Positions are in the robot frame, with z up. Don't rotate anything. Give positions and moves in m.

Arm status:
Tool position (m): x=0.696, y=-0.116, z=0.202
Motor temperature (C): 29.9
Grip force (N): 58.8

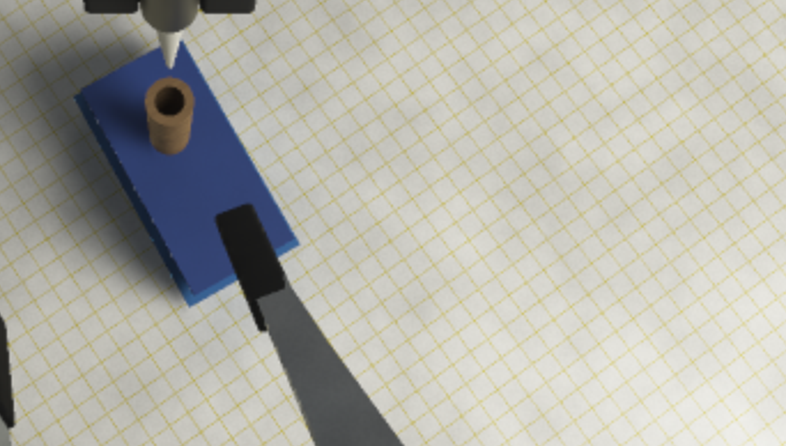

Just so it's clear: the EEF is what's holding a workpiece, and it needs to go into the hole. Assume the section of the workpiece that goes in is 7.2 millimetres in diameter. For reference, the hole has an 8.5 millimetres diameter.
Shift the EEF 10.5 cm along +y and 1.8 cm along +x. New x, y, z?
x=0.714, y=-0.011, z=0.202
